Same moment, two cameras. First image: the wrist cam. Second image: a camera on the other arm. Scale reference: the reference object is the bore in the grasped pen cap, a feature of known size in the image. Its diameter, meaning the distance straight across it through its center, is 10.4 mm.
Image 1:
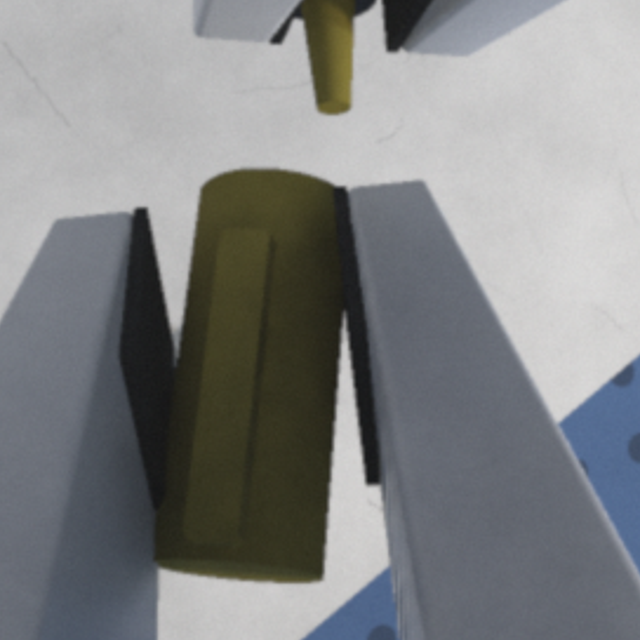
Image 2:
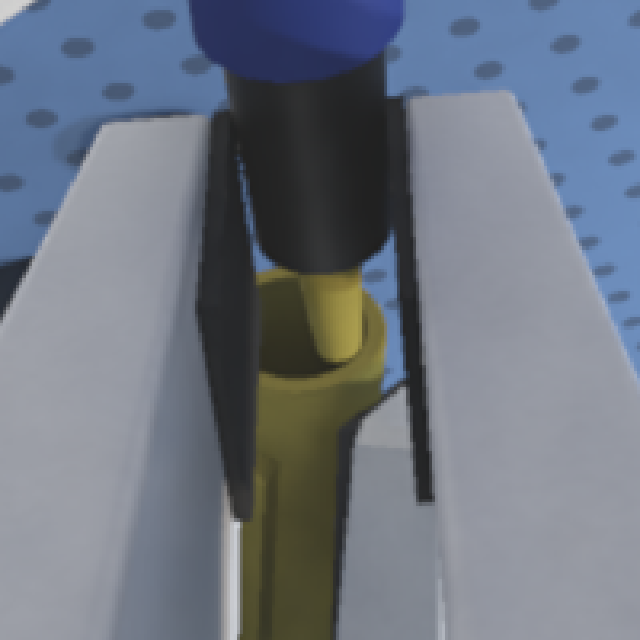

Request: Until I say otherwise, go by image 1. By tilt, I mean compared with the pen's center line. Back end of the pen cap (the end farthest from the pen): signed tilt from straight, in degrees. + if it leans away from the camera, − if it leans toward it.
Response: -3°
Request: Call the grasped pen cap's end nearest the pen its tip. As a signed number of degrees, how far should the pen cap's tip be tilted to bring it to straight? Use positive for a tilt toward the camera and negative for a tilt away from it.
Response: +3°
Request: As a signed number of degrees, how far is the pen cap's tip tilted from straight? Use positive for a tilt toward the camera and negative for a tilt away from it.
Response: -3°
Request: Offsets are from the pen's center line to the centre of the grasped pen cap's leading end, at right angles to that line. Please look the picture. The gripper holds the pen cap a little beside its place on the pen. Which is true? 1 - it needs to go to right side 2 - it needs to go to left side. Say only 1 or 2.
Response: 1
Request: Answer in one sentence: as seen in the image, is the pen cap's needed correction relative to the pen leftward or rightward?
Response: Its needed correction is rightward.
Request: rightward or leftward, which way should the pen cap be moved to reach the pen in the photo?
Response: rightward
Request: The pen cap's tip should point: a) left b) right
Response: a
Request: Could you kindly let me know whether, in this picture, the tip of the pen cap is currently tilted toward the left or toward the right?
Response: The tip is tilted toward the right.
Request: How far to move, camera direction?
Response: 6 mm toward the camera.
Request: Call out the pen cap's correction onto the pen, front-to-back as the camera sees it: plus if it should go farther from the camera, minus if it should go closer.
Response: -6 mm
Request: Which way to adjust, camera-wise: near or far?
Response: Near.
